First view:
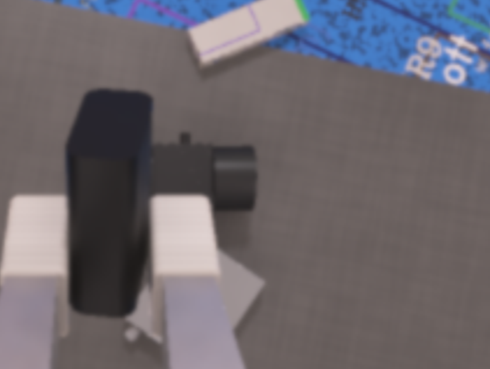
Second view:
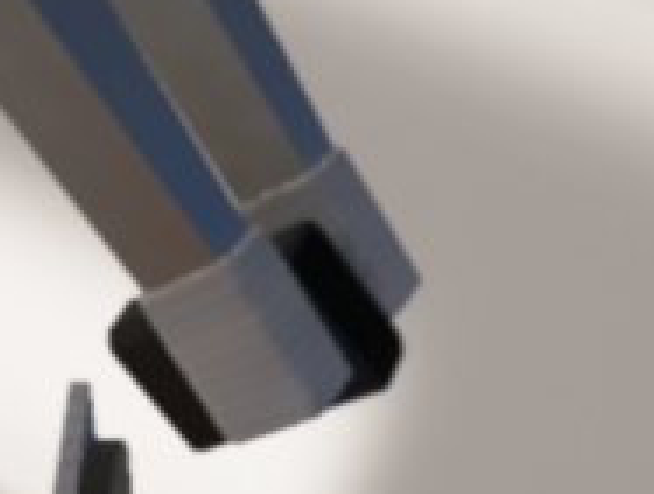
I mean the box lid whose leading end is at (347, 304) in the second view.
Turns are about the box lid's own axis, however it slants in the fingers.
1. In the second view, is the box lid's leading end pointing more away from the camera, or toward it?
toward
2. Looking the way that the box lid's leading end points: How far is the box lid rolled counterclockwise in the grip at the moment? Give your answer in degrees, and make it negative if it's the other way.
-9
